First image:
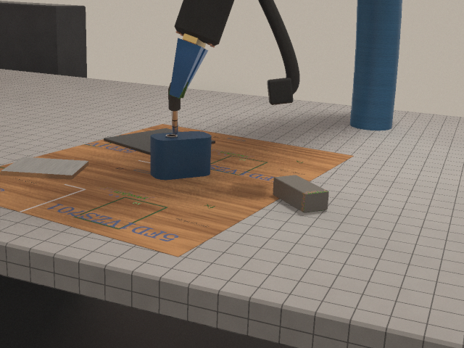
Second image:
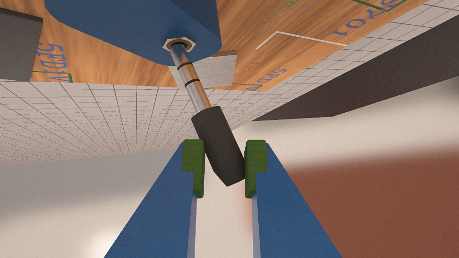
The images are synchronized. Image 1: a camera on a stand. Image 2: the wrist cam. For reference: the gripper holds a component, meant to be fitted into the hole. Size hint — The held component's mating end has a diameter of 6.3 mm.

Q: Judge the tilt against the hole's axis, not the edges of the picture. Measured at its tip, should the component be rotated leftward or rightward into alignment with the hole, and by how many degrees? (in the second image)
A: Rightward, 17°
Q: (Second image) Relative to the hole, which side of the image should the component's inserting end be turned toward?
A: Right
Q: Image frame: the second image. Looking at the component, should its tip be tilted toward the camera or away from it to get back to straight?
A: toward
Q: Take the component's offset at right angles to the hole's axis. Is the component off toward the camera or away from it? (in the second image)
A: toward
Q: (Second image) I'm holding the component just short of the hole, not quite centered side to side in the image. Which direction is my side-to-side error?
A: Leftward.
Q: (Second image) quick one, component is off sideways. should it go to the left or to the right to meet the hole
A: to the right
